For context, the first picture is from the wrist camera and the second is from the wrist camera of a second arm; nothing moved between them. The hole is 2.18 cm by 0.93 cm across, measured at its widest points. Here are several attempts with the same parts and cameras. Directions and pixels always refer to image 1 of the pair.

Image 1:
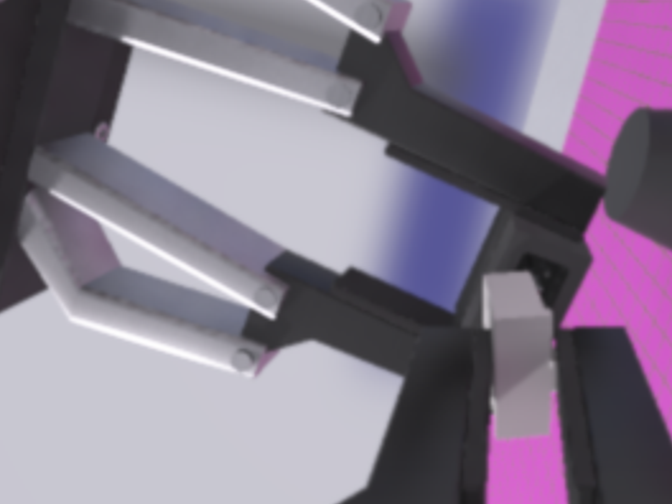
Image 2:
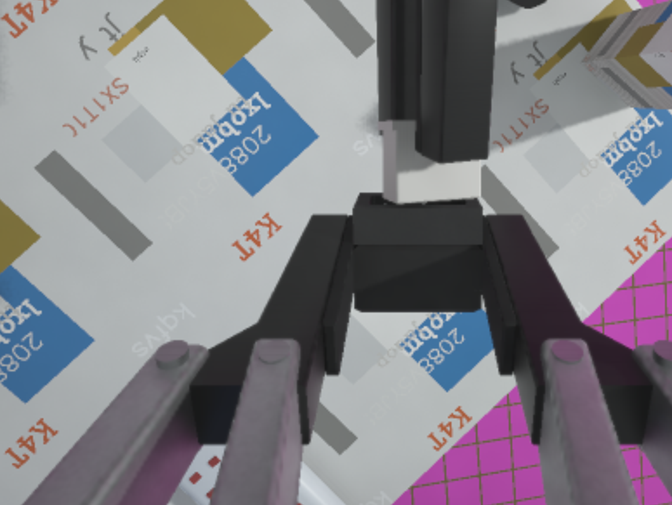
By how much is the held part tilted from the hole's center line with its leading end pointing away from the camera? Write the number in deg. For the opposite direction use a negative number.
-2.3
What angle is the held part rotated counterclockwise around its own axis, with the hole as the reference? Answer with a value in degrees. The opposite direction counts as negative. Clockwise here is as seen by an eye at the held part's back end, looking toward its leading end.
+24.0

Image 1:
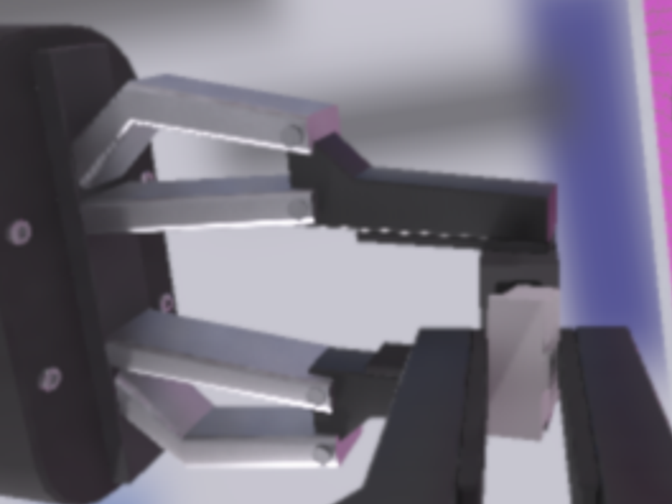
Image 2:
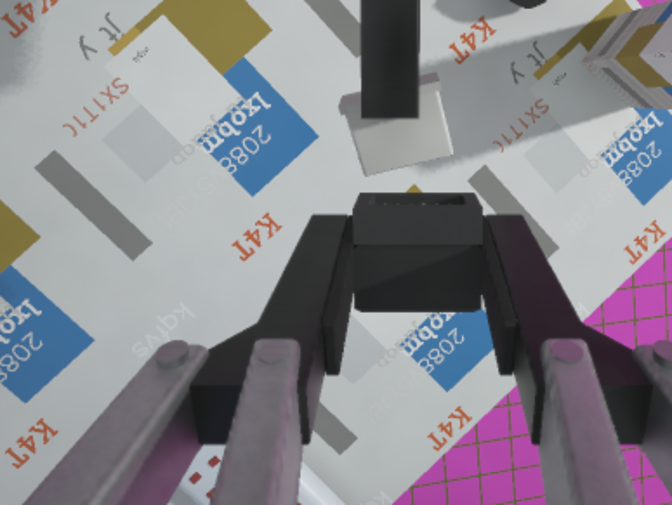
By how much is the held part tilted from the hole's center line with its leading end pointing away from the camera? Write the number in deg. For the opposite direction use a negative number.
+15.2
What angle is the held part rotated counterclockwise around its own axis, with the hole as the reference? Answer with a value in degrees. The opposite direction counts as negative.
0.0

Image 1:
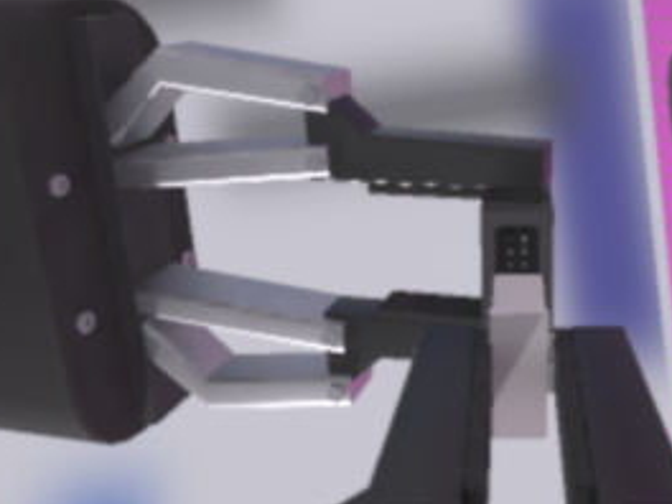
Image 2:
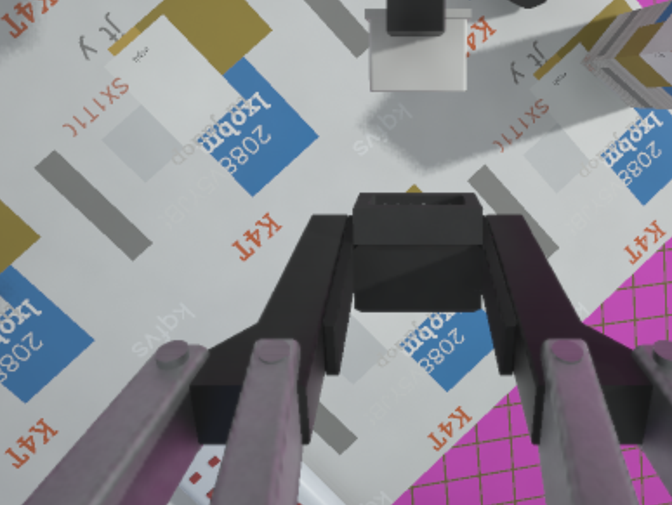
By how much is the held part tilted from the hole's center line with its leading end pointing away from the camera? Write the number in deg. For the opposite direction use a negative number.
0.0
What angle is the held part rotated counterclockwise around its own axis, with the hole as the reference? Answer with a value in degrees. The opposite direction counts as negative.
0.0
